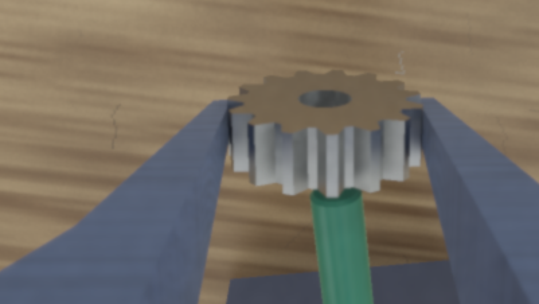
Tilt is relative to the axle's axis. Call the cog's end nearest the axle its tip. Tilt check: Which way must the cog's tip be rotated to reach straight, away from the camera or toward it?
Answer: The tip must be rotated 3° away from the camera.

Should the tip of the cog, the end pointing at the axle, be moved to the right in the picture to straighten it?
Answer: Yes

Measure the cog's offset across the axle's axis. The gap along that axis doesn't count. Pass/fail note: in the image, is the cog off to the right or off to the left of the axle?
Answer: Off to the left

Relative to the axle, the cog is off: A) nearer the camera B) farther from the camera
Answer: B

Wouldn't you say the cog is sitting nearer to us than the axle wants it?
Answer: No

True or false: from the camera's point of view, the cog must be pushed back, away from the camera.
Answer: False
